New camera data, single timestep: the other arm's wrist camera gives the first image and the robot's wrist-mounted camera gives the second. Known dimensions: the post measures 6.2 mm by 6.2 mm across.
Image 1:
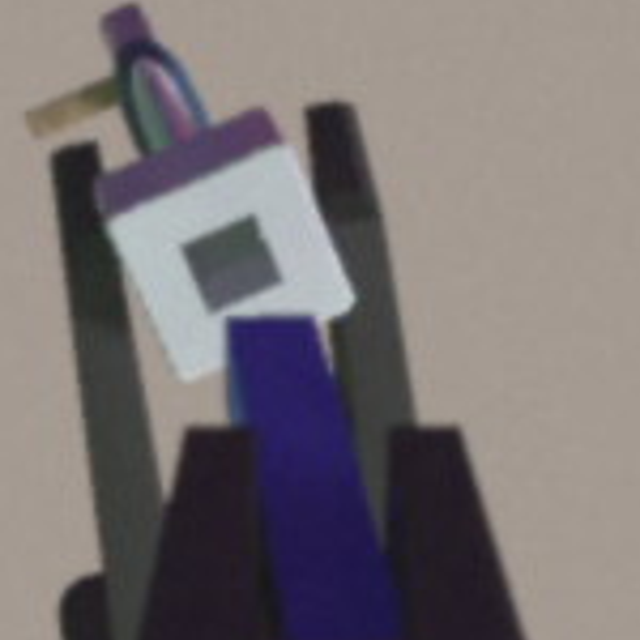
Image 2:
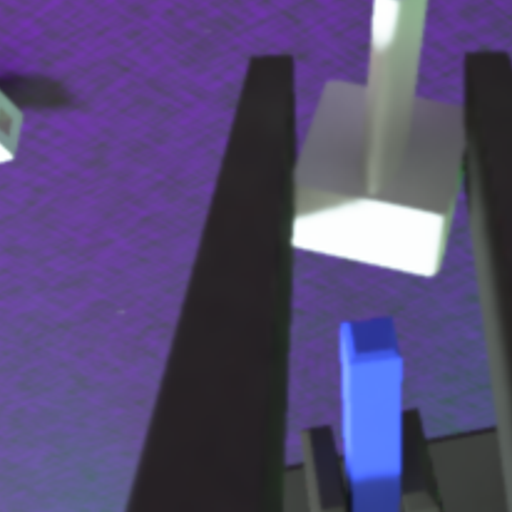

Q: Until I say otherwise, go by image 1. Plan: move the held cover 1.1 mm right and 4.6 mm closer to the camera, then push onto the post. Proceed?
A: No. Swing the held cover's back end 4.7° right, pivoting on its leading end. Roll it 21.7° counterclockwise, as seen from its back end. Then make that move, and push it straight on.
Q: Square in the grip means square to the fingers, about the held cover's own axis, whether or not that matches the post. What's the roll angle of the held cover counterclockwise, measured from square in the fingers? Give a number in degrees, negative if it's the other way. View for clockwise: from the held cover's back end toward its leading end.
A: -13.7
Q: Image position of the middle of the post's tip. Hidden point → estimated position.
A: (267, 351)
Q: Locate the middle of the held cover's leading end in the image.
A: (231, 264)
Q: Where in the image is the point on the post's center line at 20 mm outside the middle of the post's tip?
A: (243, 248)
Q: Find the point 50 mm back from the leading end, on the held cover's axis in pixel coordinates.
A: (144, 72)
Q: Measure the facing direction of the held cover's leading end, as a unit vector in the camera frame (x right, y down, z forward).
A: [0.19, 0.43, -0.88]
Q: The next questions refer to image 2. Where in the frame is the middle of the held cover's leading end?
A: (377, 205)
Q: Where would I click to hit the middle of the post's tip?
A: (370, 336)
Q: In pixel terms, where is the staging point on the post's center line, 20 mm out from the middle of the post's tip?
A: (369, 227)
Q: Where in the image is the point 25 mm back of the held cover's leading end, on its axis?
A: (398, 26)
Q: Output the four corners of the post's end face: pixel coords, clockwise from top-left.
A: (348, 322), (386, 318), (392, 349), (354, 354)
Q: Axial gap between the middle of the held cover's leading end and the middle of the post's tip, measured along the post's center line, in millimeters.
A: 29.0 mm
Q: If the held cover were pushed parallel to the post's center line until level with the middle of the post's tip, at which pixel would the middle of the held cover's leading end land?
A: (378, 368)
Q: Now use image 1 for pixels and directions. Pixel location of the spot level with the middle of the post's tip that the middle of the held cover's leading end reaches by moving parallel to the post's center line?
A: (265, 414)
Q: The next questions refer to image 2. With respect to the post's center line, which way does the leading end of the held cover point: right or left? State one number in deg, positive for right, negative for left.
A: -4.8
